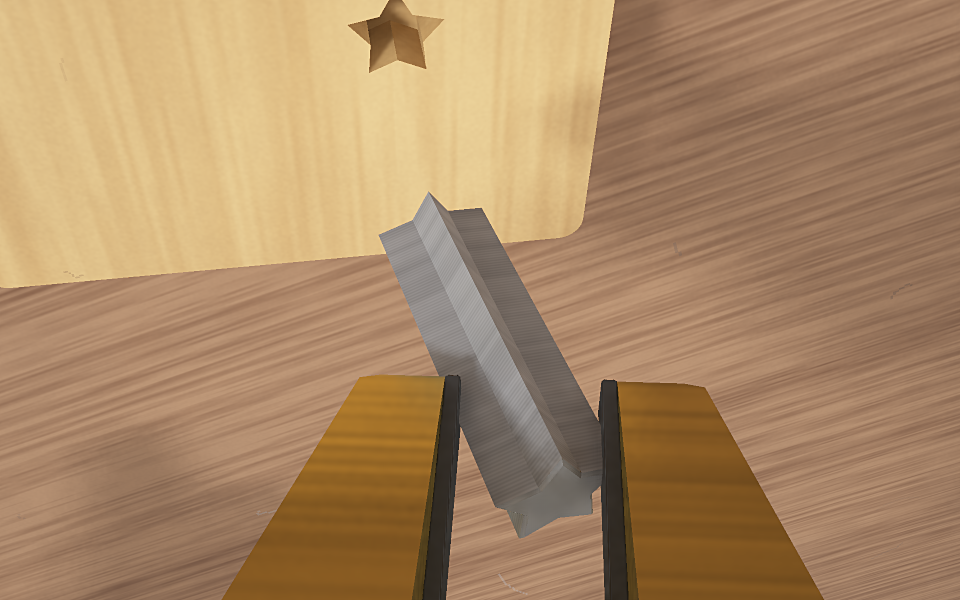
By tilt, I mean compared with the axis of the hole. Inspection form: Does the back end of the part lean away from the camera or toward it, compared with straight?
The back end leans 2° away from the camera.
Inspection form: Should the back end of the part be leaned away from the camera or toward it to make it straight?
The back end should be leaned 2° toward the camera.
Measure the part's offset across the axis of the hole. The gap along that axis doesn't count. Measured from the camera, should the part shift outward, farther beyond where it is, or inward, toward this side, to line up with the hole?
Inward
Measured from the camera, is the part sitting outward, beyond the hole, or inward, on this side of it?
Outward
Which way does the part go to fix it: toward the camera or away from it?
Toward the camera, 1.1 mm.
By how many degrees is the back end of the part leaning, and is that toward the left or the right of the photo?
11°, toward the right.
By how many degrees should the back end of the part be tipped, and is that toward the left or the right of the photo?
11°, toward the left.
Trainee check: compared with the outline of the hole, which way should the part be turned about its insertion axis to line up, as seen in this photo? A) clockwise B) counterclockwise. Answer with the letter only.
A
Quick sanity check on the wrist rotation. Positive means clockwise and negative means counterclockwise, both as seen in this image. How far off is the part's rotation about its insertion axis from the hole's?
-3°
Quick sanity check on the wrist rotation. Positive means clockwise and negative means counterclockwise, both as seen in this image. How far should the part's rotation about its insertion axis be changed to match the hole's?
3°
